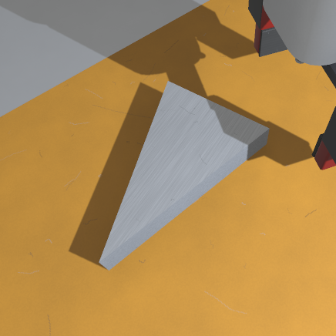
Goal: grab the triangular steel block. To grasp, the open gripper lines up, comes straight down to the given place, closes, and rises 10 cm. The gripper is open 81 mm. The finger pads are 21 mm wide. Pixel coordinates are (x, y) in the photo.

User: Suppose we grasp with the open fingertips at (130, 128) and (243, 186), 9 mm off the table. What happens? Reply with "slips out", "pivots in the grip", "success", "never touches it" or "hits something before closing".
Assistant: success
